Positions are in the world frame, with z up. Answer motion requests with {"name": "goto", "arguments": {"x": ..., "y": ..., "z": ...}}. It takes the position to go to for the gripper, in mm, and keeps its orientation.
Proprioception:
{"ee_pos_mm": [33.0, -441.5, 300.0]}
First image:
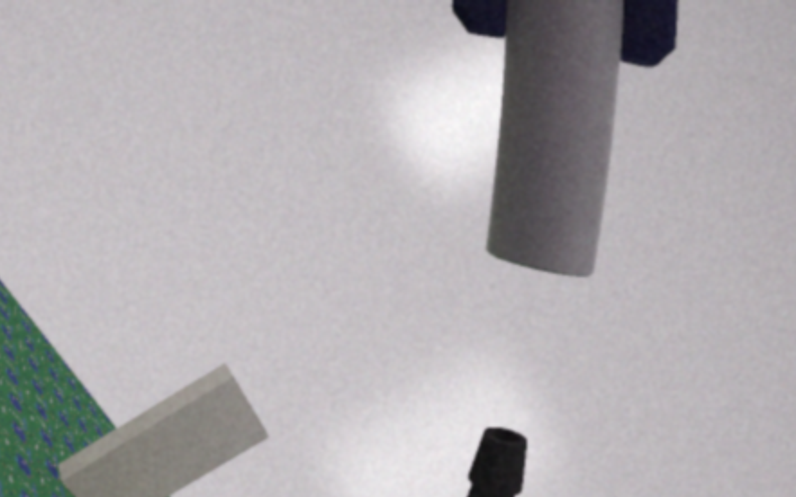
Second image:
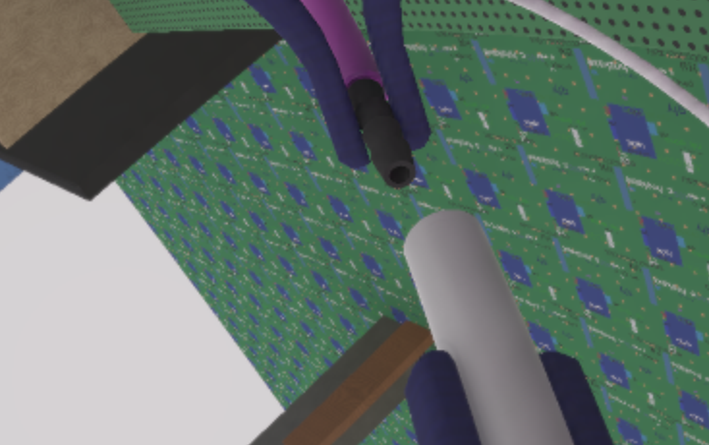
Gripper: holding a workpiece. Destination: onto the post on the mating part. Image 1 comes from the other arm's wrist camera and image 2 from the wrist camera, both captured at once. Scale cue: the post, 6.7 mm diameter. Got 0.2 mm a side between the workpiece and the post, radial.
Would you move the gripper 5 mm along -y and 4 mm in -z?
{"name": "goto", "arguments": {"x": 33.0, "y": -446.5, "z": 296.0}}
